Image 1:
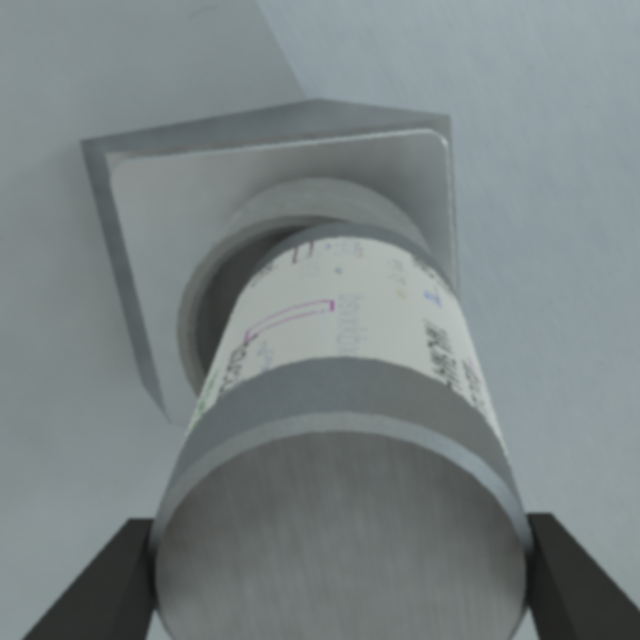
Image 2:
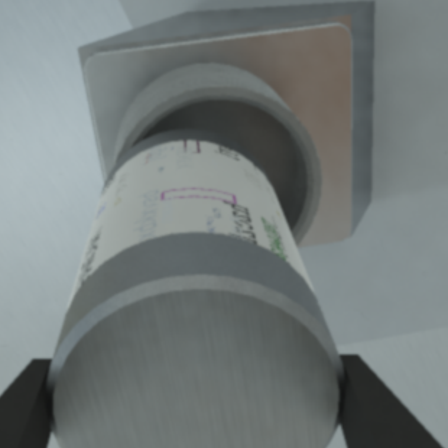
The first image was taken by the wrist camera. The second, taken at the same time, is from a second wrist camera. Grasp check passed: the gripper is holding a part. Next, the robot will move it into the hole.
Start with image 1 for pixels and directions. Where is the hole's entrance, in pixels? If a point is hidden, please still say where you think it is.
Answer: (310, 346)
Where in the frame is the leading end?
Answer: (348, 331)
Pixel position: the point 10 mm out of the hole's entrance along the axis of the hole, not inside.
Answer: (306, 360)
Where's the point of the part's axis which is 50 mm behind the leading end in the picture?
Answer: (345, 416)
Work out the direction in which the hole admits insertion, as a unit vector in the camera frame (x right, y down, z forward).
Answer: [0.04, -0.45, 0.89]
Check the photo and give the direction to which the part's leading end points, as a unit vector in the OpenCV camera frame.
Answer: [0.00, -0.45, 0.89]
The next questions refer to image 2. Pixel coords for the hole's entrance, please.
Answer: (218, 193)
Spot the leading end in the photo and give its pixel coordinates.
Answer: (188, 213)
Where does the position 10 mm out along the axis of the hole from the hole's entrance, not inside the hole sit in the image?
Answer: (221, 203)
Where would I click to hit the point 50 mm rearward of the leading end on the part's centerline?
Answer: (191, 278)
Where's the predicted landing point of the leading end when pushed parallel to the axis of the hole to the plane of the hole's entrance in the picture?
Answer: (187, 210)
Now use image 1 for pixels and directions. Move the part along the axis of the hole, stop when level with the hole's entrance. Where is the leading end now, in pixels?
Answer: (348, 327)
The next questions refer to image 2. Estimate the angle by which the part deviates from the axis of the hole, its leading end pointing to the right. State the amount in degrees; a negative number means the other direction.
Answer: 2.4
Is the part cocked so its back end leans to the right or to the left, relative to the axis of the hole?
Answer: Left
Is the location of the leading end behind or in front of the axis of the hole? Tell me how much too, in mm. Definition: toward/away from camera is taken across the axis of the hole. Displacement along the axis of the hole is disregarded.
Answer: Behind, 3.9 mm
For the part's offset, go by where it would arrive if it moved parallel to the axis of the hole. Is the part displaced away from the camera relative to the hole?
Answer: Yes
